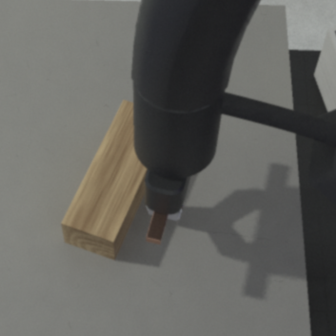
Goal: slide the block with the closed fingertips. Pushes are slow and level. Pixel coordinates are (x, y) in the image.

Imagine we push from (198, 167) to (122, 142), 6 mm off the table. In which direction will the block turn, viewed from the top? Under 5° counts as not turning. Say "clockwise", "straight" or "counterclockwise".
counterclockwise

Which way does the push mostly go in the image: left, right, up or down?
left
